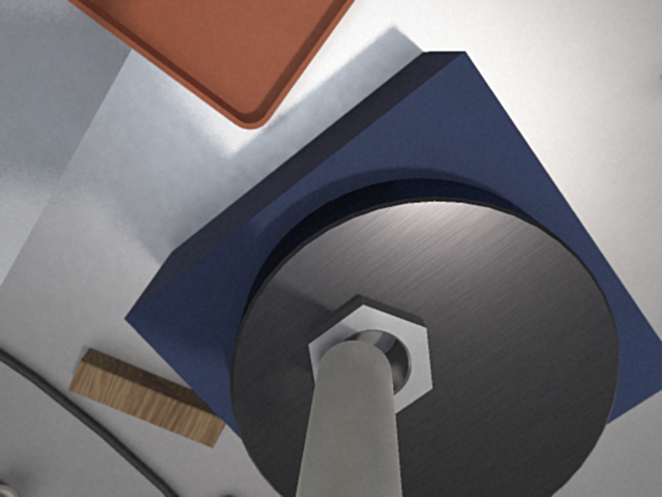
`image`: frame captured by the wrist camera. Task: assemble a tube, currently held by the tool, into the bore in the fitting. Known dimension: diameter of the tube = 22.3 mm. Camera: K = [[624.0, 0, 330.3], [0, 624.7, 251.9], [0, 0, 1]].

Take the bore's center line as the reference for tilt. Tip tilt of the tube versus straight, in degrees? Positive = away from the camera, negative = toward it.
+3°
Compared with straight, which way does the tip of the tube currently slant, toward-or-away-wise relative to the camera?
Away from the camera
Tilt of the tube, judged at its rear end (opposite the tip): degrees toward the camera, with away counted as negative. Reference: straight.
3°
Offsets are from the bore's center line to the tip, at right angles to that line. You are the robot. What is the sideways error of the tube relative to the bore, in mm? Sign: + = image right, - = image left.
-5 mm
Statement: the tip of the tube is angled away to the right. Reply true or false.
true
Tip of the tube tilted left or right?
Right
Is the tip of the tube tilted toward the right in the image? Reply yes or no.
yes
